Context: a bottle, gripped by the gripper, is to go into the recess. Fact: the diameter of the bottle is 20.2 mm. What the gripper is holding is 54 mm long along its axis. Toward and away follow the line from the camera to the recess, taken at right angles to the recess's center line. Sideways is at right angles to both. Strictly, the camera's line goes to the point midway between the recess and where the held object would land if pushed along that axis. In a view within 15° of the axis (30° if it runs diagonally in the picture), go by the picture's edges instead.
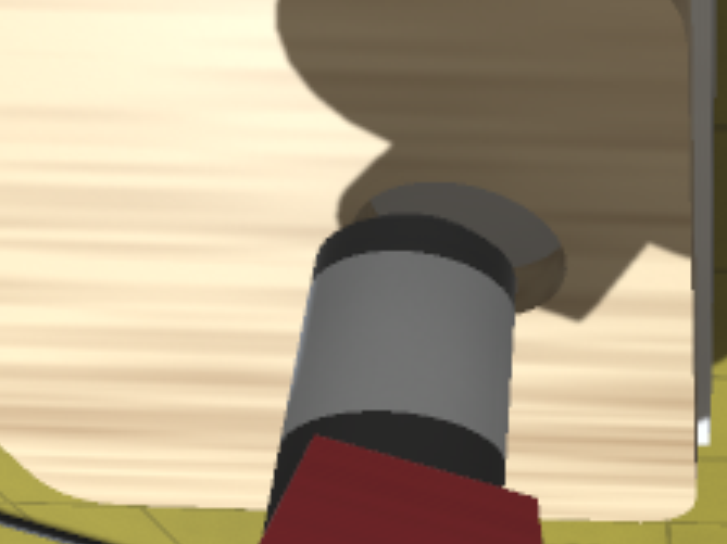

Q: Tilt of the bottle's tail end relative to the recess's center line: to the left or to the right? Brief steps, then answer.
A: Leading end at [419, 261]
20 mm back along its center line: [398, 431]
If it were straight, that would be at [378, 425]
The difference has a component of 21.3 px to the right
At about 11.0 px/mm, that's 21.3 / 11.0 = 1.9 mm
Its tail end leans asin(1.9 / 20) = 5° that way, so its leading end points to the left
Answer: right
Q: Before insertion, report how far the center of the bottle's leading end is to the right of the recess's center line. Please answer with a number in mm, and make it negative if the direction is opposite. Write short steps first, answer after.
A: Leading end at [419, 261], recess at [460, 255]
Gap along the axis ≈ 2.0 mm
Pushed straight in, it lands at [423, 247]
Its miss has a component of 38.0 px to the left
Scale that way ≈ 9.71 px/mm
Offset = 38.0 / 9.71 = 3.9 mm
Answer: -3.9
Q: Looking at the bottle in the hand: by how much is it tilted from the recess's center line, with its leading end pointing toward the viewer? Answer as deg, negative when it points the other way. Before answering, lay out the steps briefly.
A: Leading end at [419, 261]
20 mm back along its center line: [398, 431]
If it were straight, that would be at [378, 425]
The difference has a component of 2.3 px away from the viewer
At about 5.08 px/mm, that's 2.3 / 5.08 = 0.5 mm
Its tail end leans asin(0.5 / 20) = 1° that way, so its leading end points toward the viewer
Answer: 1
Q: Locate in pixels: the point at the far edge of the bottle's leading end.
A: [410, 303]
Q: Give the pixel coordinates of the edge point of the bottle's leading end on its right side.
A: [496, 274]
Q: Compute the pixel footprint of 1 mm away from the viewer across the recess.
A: 5.7
